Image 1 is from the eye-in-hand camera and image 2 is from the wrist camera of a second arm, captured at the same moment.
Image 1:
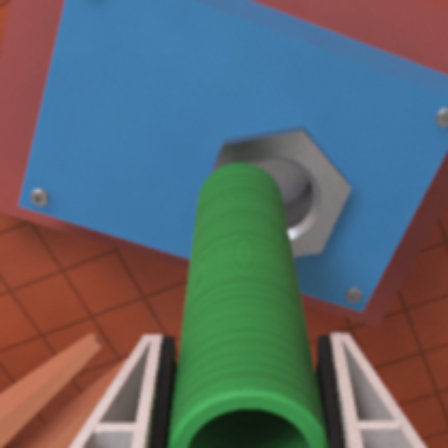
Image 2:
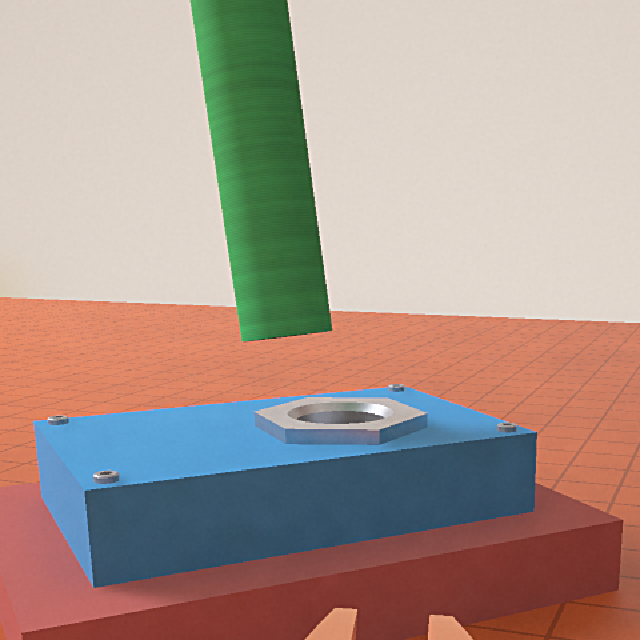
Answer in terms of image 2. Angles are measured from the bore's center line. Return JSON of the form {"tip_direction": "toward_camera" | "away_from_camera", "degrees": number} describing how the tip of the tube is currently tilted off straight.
{"tip_direction": "toward_camera", "degrees": 8}
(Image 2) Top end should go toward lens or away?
toward
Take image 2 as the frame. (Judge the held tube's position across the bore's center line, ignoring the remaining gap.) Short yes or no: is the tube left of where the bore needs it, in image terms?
Yes
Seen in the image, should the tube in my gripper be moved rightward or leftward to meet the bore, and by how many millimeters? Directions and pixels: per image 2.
Rightward, 13 mm
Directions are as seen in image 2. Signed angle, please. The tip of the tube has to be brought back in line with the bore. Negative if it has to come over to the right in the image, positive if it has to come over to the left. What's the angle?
6°
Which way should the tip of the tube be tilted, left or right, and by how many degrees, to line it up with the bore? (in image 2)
Left, 6 degrees
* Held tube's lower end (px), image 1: [240, 205]
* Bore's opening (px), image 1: [274, 200]
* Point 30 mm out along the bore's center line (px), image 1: [277, 252]
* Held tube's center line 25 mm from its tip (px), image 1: [241, 235]
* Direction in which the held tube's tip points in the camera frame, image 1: [-0.03, -0.45, 0.89]
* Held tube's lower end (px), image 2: [287, 336]
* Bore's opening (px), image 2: [340, 412]
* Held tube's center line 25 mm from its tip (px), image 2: [272, 235]
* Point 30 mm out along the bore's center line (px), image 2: [338, 294]
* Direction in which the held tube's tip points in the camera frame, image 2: [0.12, 0.98, 0.15]
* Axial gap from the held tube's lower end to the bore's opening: 20 mm
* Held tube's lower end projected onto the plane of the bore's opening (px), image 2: [290, 413]
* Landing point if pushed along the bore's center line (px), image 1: [240, 173]
